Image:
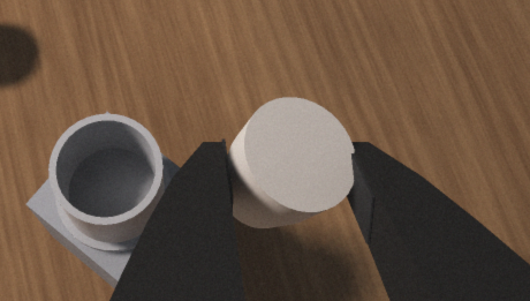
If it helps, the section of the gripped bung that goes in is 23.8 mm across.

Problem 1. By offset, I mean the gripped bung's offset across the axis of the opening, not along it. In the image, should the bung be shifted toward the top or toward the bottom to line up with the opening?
Toward the top
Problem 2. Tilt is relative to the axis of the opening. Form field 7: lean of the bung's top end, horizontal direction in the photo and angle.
Right, 17°
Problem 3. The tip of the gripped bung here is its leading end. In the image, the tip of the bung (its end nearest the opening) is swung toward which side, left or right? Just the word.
left
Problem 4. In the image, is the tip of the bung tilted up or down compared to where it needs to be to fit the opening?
down
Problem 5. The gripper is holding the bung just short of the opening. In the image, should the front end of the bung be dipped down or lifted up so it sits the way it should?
up
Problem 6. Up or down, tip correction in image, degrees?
Up 5°
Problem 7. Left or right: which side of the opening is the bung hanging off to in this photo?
right
